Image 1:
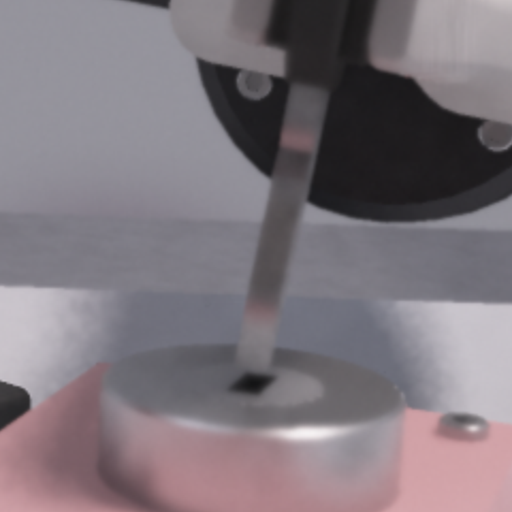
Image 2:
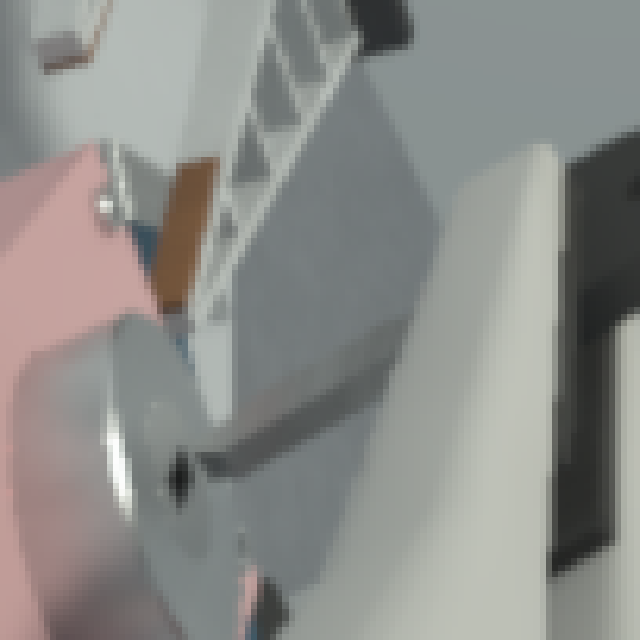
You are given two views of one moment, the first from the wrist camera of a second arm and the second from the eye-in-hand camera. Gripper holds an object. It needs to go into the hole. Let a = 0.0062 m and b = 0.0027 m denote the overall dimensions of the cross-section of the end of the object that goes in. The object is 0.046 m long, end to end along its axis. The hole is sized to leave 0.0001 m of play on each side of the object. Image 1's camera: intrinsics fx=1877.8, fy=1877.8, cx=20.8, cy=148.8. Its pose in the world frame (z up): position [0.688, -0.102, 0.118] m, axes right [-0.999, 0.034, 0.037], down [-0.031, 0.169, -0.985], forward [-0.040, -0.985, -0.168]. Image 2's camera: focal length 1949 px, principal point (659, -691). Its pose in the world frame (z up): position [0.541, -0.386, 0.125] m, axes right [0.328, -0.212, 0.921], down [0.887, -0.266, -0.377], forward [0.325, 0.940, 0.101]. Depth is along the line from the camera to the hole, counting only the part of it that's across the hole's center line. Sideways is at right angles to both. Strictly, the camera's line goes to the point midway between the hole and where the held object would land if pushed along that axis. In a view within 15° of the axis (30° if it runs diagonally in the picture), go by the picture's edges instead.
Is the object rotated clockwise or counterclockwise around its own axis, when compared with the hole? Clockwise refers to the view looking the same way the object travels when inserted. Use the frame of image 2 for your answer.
Counterclockwise
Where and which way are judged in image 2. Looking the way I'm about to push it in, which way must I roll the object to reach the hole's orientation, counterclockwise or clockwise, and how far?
Clockwise, 8°.
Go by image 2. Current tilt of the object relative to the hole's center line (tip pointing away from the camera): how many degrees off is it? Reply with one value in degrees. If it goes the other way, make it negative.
9
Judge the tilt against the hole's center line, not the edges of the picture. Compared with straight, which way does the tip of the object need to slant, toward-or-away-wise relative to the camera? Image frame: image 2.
Toward the camera
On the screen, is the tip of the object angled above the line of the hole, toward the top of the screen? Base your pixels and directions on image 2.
No
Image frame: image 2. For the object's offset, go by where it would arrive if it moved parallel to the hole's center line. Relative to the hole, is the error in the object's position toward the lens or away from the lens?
Away from the lens
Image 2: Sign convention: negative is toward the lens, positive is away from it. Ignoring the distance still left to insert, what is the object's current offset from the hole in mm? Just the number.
1.1
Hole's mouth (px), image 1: (252, 384)
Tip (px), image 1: (251, 366)
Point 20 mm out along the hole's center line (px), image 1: (266, 155)
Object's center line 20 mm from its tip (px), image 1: (300, 138)
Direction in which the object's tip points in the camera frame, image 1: [-0.19, 0.98, 0.10]
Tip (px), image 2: (204, 460)
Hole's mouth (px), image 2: (180, 478)
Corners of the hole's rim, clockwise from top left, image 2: (181, 442), (194, 477), (179, 515), (165, 479)
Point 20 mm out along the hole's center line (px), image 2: (415, 369)
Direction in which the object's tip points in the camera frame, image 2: [-0.87, 0.50, 0.00]
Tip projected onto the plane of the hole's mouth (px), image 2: (182, 470)
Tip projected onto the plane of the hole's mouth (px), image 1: (250, 387)
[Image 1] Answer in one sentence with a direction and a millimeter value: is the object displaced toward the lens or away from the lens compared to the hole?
It is displaced 1.2 mm toward the lens.
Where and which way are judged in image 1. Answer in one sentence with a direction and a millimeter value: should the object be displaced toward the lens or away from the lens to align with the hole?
It should be displaced 1.2 mm away from the lens.
